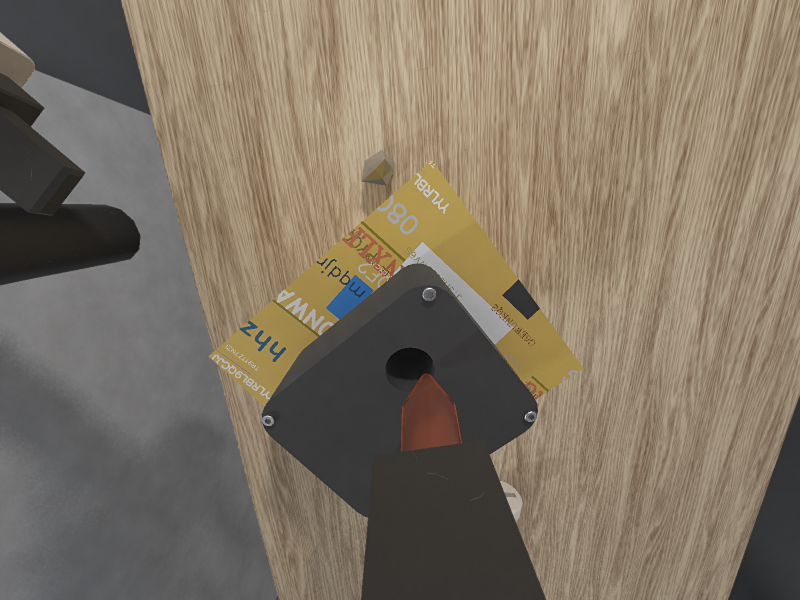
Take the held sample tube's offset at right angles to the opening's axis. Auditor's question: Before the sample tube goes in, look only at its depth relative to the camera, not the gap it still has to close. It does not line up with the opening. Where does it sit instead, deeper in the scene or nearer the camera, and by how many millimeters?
Deeper in the scene, 1.7 mm
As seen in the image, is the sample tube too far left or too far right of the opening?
Too far right
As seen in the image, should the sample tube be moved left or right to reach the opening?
Left
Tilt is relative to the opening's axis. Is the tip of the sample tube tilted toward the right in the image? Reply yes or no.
yes
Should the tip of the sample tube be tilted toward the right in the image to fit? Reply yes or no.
no
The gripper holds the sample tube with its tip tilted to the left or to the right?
The tip is tilted to the right.
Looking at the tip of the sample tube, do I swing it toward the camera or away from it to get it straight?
Away
